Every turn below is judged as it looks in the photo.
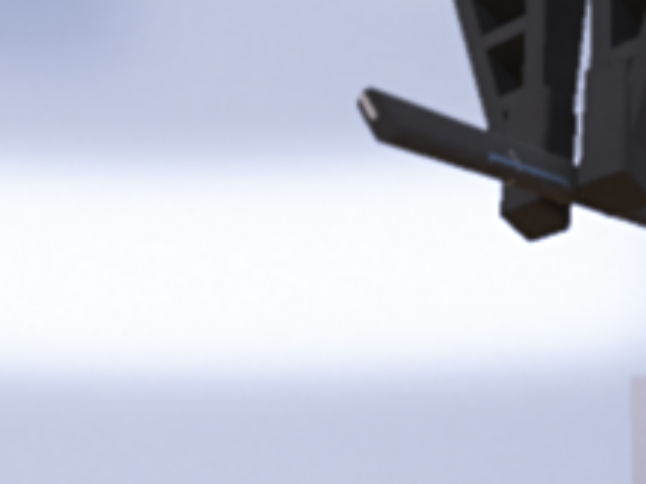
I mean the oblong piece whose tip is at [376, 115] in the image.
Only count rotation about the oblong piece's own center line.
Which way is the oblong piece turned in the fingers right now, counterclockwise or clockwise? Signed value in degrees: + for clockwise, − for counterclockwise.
-22

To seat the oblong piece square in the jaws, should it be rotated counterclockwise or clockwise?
clockwise
